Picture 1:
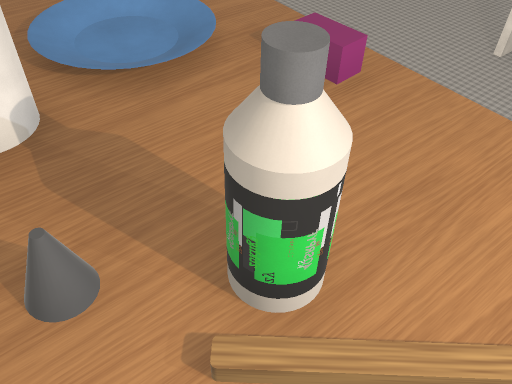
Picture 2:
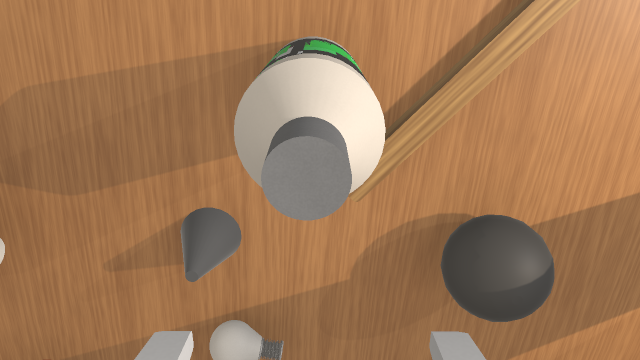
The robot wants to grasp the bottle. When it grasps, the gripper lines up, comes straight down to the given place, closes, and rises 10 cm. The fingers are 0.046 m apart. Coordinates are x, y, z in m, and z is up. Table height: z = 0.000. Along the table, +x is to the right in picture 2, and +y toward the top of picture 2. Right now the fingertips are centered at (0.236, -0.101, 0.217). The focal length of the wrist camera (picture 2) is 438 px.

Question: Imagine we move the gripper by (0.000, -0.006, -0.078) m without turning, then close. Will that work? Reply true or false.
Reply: false

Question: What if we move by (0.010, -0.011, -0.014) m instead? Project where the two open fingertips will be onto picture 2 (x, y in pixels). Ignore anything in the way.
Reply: (256, 332) and (454, 333)

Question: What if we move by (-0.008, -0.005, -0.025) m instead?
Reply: (188, 281) and (371, 282)

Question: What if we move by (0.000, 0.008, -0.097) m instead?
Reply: (256, 144) and (374, 145)

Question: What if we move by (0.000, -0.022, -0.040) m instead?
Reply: (236, 299) and (391, 299)
